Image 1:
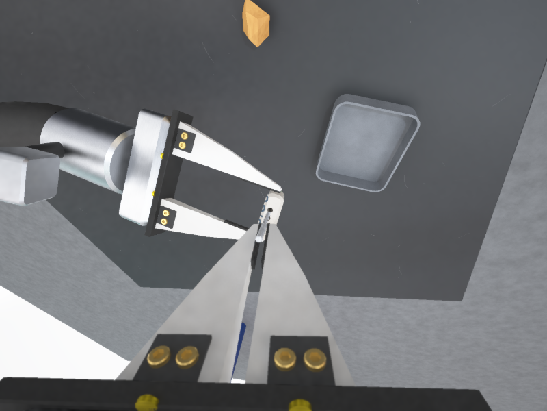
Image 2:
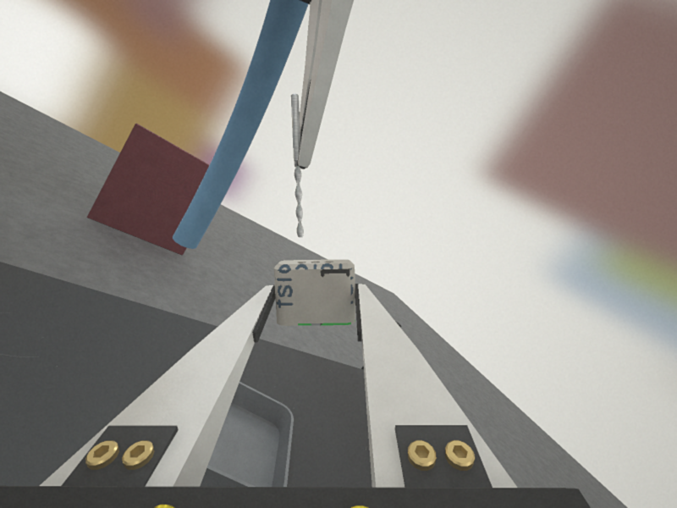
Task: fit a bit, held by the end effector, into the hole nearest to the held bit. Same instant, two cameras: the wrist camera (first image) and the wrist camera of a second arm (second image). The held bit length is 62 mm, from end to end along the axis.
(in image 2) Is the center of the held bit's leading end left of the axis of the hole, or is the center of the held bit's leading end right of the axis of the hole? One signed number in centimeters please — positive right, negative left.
0.0
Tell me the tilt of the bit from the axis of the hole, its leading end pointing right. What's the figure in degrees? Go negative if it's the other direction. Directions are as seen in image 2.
0.0
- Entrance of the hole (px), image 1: (270, 210)
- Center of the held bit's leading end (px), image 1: (268, 213)
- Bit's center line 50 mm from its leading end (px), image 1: (261, 232)
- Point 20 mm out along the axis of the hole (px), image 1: (267, 215)
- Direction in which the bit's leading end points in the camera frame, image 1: [0.06, -0.18, 0.98]
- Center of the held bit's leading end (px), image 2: (300, 237)
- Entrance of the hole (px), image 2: (301, 262)
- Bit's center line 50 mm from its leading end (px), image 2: (295, 123)
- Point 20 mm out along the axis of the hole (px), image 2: (299, 219)
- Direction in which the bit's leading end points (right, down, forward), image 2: [0.02, 0.99, 0.16]
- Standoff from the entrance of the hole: 1.2 cm
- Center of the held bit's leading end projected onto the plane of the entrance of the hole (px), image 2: (301, 262)
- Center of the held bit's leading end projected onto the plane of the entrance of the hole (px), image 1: (270, 210)
